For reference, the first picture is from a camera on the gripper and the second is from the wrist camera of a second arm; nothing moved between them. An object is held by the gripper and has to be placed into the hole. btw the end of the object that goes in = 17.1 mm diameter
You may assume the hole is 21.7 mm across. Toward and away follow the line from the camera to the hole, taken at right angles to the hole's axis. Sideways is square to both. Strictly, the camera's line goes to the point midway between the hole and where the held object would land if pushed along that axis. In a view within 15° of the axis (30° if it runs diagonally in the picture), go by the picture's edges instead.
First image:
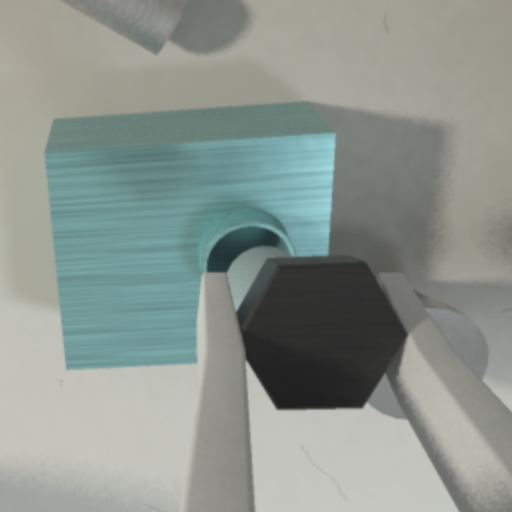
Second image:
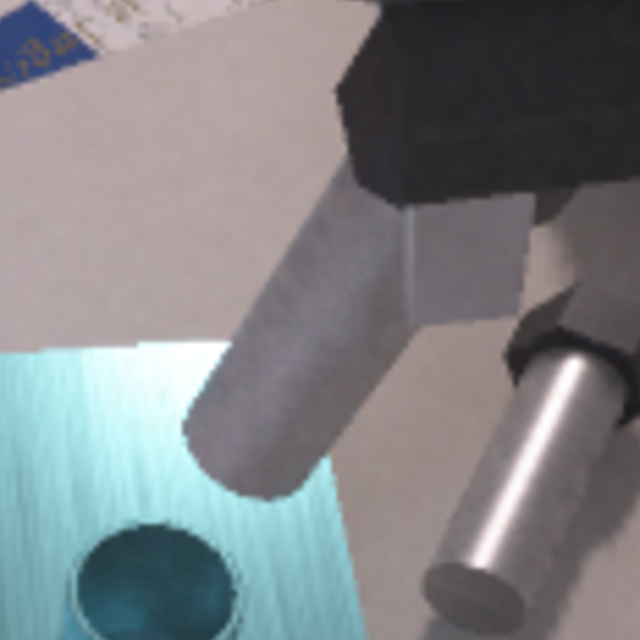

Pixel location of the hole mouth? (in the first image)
(248, 266)
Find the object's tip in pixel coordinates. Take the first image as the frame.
(263, 285)
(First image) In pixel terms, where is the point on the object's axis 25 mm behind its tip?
(282, 302)
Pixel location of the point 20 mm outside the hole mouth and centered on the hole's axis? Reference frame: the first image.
(260, 299)
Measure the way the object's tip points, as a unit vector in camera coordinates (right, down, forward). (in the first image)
[0.07, -0.19, 0.98]
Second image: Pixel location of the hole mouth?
(156, 590)
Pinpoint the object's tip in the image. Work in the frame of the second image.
(247, 443)
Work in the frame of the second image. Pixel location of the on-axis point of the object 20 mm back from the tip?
(319, 337)
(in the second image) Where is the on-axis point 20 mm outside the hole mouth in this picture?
(170, 504)
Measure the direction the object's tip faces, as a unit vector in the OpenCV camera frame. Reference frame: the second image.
[-0.29, 0.50, 0.81]
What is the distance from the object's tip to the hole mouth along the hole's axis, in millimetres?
30.6
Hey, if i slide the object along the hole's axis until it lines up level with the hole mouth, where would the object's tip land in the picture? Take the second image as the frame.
(218, 579)
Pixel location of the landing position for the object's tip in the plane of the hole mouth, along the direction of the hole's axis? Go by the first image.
(245, 234)
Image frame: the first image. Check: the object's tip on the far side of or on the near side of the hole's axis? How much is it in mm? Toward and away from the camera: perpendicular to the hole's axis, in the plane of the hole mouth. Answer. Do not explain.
8.5 mm to the near side
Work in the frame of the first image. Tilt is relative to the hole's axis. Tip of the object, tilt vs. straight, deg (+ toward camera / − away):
-16°
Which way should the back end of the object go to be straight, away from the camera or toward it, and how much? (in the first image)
Away from the camera, 16 degrees.
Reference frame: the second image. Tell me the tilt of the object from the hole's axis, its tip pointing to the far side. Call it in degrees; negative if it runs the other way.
-5
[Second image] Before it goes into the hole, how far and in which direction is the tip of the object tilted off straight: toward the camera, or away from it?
5° toward the camera
